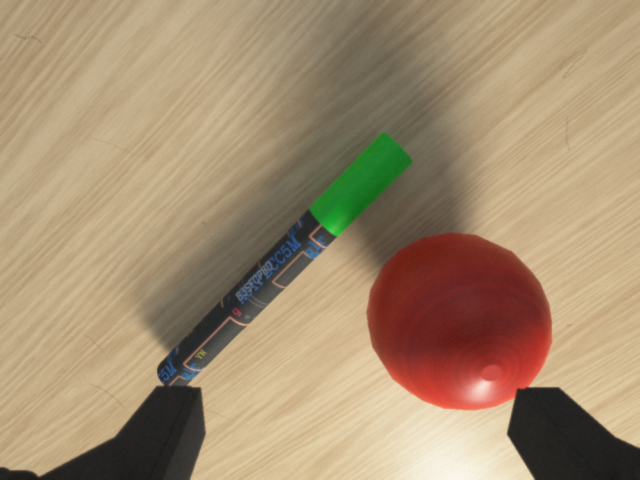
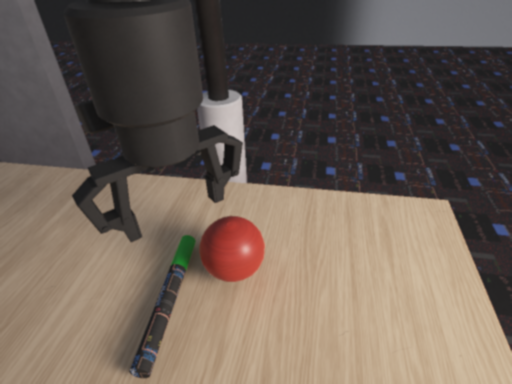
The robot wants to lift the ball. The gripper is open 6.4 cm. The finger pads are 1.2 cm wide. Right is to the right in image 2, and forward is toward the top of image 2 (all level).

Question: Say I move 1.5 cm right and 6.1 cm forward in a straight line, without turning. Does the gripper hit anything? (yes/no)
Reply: no
